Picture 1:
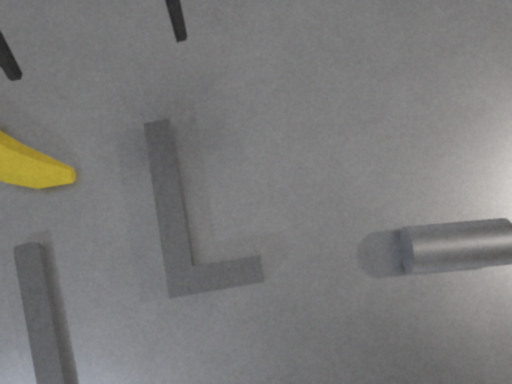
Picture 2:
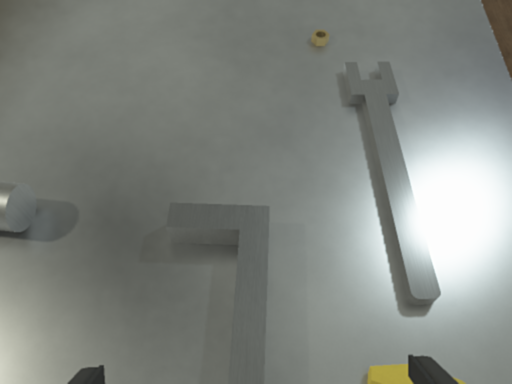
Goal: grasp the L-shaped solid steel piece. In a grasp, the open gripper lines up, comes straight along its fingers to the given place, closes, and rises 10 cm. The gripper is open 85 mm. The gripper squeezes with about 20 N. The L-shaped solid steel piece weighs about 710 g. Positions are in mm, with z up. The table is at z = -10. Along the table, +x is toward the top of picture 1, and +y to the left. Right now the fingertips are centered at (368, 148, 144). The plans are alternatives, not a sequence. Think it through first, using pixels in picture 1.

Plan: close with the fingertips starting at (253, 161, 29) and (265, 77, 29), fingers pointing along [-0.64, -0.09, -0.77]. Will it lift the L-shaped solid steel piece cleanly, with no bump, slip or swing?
Open fingertips: (119, 271) and (236, 255)
Their height above the table: 39 mm
Way in: clear.
Between the pads: nothing. They close 17 mm short of it.
Answer: No

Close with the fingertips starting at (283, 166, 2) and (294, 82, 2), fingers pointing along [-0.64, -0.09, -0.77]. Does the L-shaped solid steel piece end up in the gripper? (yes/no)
Open fingertips: (123, 232) and (231, 217)
Their height above the table: 12 mm
Way in: clear.
The fingers overlap it by 18 mm from their tips.
Width at the pads: 20 mm
Once gripped, the pads press on it head-on.
Weight: about 710 g
Center of mass: (187, 226)
The pads can hold that.
Answer: yes

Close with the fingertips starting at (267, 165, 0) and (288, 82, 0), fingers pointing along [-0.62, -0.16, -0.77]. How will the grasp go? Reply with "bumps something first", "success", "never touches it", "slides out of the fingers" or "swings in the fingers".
Open fingertips: (124, 252) and (231, 226)
Their height above the table: 10 mm
Way in: clear.
The fingers overlap it by 21 mm from their tips.
Width at the pads: 21 mm
Once gripped, the pads press on it head-on.
Weight: about 710 g
Center of mass: (187, 226)
The pads can hold that.
Answer: success

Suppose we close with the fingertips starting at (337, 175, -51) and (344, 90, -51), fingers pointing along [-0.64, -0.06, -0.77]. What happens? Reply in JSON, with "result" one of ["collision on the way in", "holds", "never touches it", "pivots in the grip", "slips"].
Open fingertips: (128, 175) and (224, 166)
Their height above the table: -41 mm
Way in: a finger hits the table at (114, 120).
Answer: {"result": "collision on the way in"}
